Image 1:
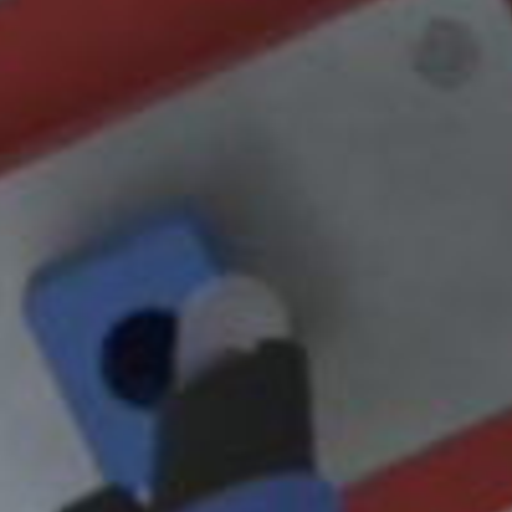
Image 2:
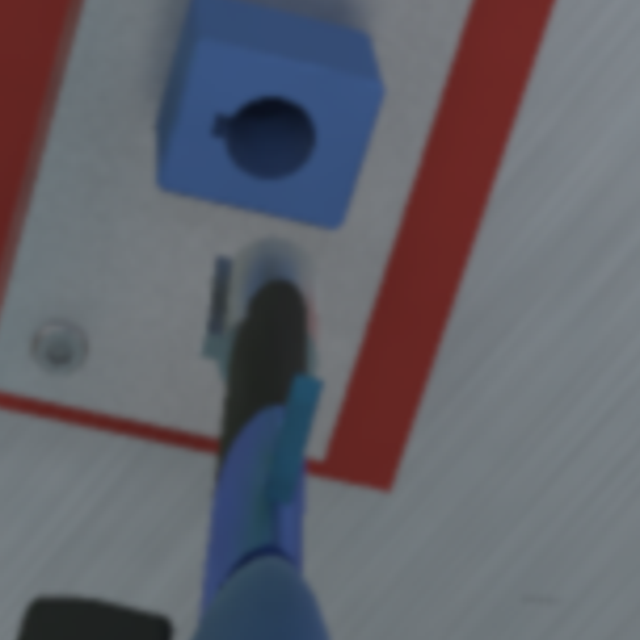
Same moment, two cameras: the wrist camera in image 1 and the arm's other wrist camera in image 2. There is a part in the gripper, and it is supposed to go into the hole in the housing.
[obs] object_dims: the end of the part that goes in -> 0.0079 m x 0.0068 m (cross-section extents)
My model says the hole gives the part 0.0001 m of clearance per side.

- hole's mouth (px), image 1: [151, 359]
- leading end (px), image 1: [233, 325]
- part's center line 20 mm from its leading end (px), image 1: [231, 425]
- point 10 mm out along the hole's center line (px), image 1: [149, 386]
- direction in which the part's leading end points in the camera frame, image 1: [-0.01, -0.17, 0.99]
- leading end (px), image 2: [273, 279]
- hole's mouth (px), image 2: [270, 138]
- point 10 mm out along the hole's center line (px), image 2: [277, 188]
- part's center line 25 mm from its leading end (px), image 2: [263, 410]
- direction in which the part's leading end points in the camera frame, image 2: [0.00, -0.26, 0.97]
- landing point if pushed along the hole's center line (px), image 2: [265, 217]
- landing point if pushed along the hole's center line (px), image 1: [231, 298]
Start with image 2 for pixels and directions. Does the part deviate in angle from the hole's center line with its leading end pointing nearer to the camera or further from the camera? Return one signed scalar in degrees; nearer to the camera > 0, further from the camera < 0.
-6
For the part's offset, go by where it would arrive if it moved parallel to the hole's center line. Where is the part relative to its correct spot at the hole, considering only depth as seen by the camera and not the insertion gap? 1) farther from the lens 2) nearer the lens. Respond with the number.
1
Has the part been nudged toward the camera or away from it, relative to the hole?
Away from it
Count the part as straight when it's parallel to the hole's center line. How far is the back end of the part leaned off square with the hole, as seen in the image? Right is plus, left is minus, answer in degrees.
-4°
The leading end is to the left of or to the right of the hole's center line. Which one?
left
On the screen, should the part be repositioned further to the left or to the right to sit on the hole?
It should be repositioned further to the right.
